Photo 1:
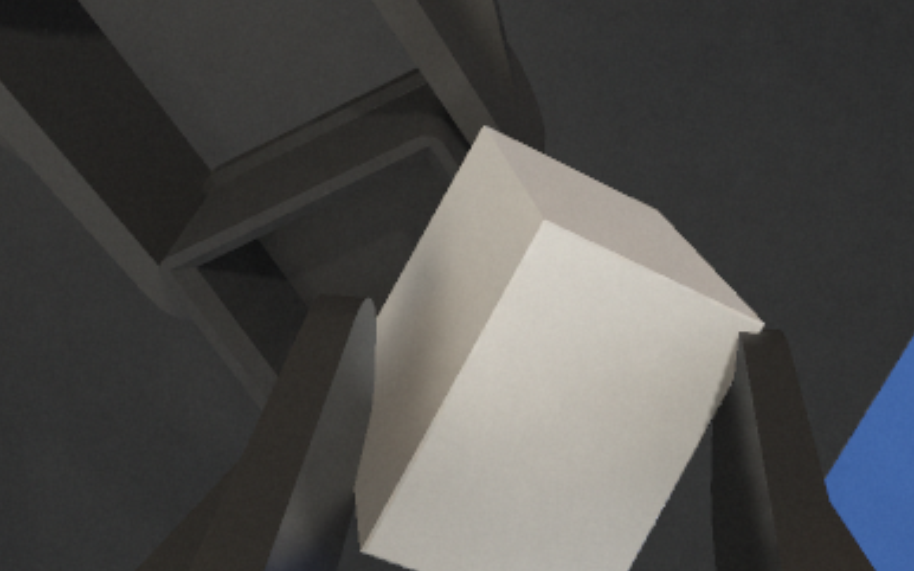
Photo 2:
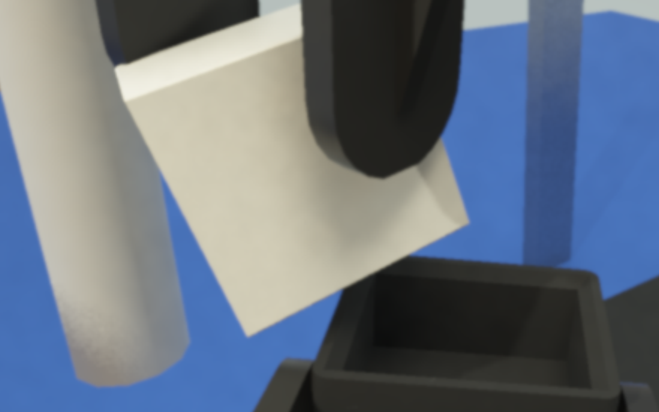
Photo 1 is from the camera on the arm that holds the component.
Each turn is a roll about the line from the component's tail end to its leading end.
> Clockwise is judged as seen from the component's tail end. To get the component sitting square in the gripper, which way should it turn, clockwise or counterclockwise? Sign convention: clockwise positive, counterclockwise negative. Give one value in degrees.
-25

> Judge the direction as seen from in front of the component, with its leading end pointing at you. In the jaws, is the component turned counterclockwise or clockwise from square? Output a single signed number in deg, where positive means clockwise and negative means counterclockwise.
-25

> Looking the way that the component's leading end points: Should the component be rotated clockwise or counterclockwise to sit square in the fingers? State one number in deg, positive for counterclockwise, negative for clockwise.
25

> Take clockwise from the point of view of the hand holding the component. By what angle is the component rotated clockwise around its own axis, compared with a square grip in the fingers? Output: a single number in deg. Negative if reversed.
25

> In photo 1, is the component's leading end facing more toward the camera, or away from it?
Away
